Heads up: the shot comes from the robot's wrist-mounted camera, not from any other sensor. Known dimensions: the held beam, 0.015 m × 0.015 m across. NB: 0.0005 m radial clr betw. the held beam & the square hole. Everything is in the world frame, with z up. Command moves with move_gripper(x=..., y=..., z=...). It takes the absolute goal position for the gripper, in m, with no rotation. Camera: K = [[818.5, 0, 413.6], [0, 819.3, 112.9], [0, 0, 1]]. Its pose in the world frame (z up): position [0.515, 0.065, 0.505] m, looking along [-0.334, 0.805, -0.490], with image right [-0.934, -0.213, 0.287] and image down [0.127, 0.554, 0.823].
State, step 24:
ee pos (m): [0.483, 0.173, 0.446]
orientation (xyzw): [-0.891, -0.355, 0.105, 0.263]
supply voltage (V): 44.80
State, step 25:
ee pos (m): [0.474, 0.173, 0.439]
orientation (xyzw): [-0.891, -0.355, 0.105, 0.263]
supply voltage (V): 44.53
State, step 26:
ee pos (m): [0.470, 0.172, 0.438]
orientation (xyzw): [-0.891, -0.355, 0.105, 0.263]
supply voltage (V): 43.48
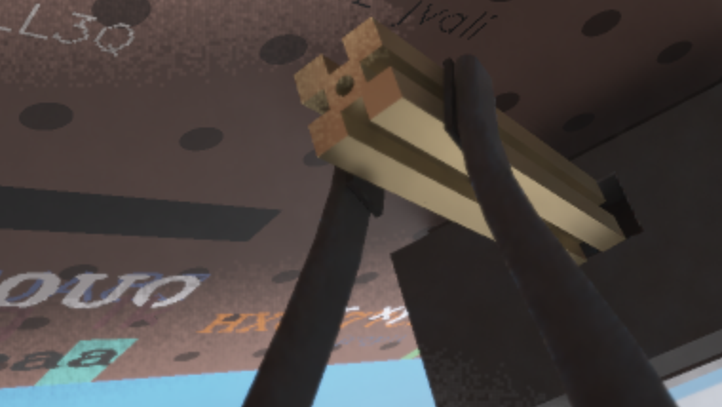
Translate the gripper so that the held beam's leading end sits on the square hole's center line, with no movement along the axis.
move_gripper(x=0.470, y=0.172, z=0.429)
